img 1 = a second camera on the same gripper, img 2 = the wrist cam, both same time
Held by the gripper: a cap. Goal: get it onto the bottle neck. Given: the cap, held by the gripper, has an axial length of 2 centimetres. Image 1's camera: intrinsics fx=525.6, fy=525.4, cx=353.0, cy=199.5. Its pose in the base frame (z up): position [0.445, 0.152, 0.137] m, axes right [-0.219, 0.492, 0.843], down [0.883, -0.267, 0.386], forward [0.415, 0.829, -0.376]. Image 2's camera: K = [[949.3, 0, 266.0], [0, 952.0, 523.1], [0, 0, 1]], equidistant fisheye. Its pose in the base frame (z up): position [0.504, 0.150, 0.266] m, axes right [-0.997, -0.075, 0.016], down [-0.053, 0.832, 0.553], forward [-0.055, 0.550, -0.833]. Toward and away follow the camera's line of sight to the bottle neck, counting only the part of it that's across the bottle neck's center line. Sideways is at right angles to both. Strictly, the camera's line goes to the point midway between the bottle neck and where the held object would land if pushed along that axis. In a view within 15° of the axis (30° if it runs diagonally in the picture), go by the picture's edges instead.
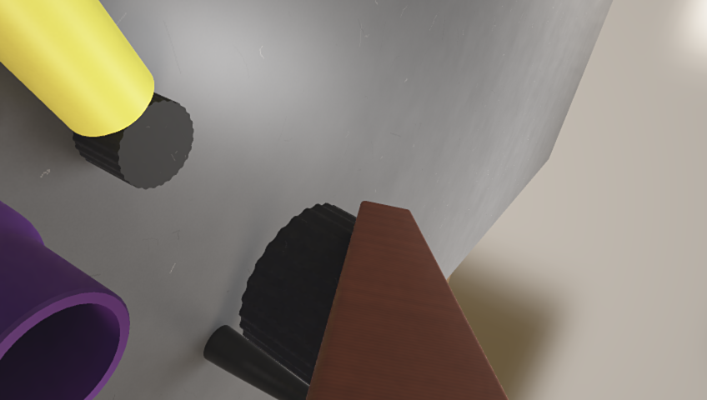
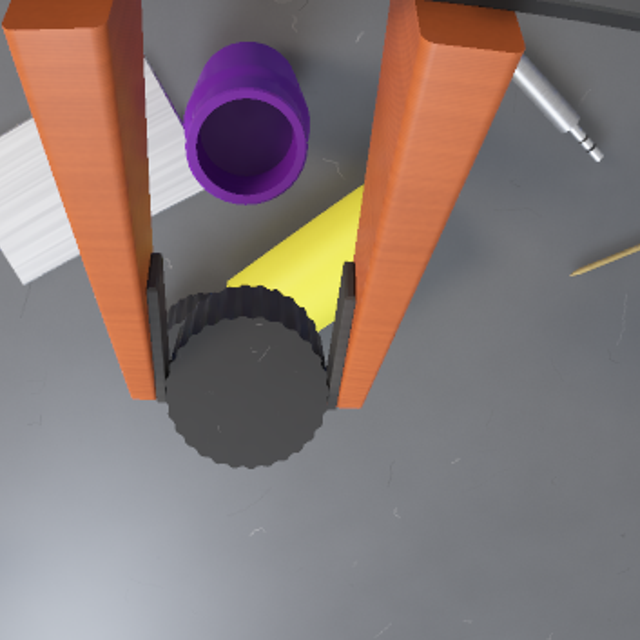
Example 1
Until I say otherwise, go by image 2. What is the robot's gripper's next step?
Swing the cap's tail end 4 degrees away from the camera, pivoting on its leading end. Shift the cap 1 mm left and 39 mm towards the camera. Then push it straight on.
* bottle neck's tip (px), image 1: (58, 368)
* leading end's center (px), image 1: (296, 273)
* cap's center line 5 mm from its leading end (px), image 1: (317, 286)
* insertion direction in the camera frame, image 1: [-0.84, -0.39, 0.38]
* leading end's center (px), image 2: (248, 355)
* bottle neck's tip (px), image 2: (246, 147)
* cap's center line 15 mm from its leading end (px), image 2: (247, 384)
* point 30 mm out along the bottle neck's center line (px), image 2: (245, 182)
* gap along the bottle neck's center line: 11 mm
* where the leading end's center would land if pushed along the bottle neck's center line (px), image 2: (248, 334)
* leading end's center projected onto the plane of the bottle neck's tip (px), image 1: (251, 249)
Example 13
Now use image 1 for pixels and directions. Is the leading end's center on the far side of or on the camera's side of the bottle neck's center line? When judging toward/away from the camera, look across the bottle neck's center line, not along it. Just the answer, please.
far side
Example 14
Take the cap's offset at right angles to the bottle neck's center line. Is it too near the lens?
No
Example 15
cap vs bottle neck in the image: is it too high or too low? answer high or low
high
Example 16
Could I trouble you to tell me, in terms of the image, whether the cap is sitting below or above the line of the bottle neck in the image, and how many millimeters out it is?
Above, 30 mm
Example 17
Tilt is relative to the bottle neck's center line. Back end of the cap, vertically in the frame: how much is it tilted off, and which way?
3°, down
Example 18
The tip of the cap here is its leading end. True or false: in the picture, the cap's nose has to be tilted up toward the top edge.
False
